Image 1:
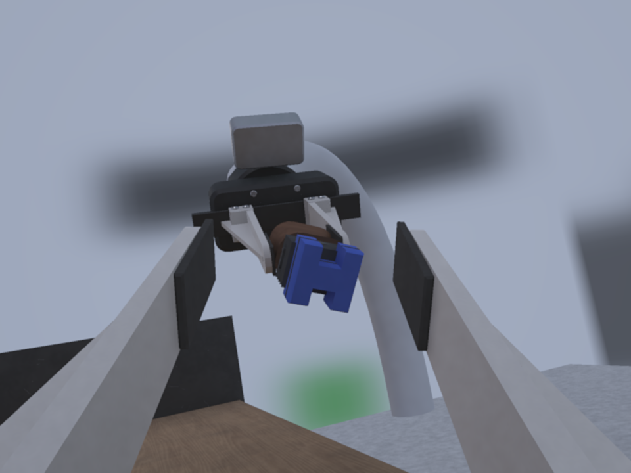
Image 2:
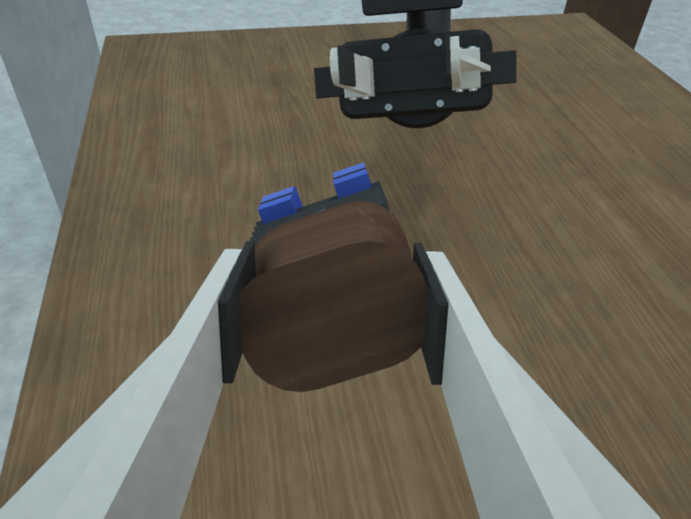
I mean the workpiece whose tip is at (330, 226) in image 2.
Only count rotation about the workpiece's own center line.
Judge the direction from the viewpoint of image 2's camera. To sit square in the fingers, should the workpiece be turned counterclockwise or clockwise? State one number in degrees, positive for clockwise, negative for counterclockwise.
20
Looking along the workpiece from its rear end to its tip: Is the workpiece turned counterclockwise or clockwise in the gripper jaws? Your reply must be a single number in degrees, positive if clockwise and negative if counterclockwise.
-20
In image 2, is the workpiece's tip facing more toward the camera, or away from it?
away
